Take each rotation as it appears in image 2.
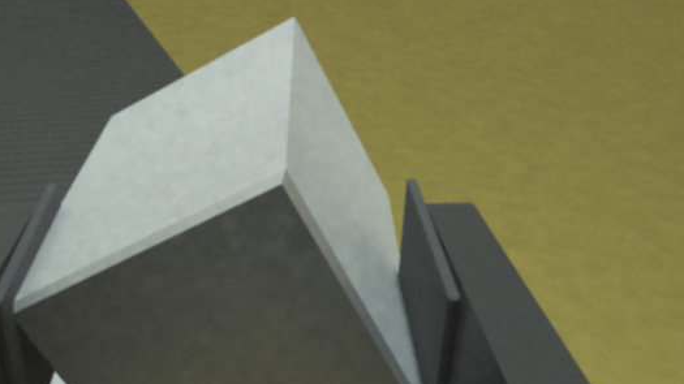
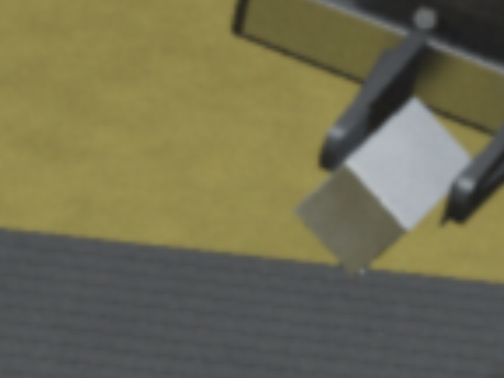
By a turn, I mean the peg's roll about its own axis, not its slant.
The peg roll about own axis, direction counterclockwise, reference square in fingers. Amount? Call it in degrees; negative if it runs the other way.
-29
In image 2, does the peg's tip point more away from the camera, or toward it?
Toward
